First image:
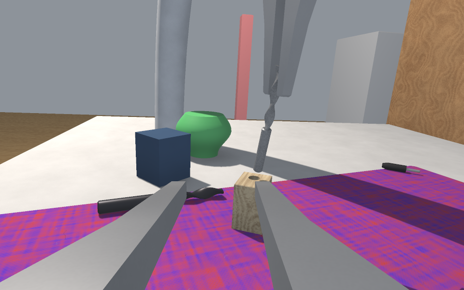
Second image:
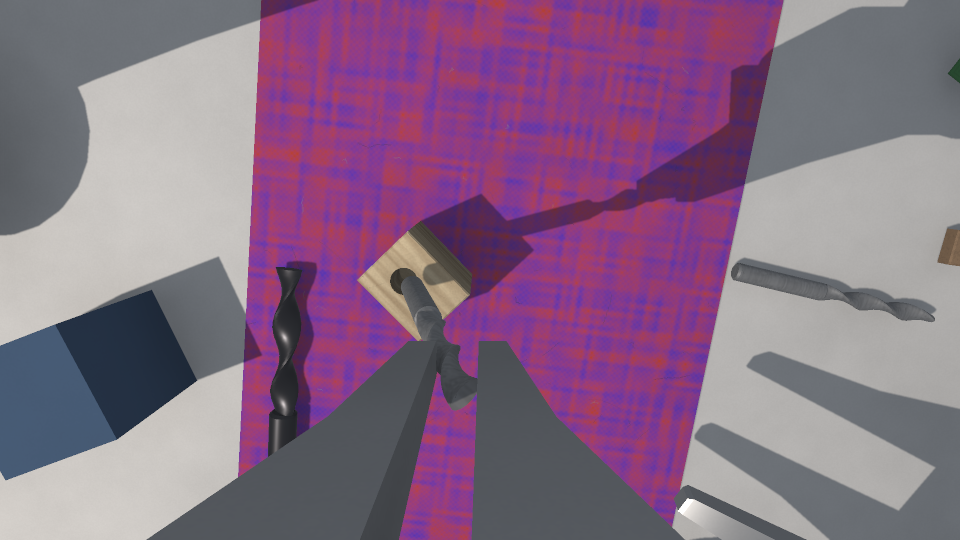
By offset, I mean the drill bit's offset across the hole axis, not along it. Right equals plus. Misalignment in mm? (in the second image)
4.1 mm

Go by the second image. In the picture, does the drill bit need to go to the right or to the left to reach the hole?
It needs to go to the left.

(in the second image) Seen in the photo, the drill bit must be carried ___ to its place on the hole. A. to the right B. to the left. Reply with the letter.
B

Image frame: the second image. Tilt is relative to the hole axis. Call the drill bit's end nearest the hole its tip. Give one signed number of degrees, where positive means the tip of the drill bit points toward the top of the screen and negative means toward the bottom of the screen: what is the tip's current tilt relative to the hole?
2

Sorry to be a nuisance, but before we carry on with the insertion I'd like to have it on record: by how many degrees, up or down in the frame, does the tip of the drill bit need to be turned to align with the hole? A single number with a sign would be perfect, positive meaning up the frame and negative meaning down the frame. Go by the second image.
-2°

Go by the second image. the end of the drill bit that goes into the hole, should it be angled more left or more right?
right

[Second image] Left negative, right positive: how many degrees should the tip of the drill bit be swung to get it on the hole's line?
14°

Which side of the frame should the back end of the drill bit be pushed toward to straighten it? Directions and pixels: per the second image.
Left
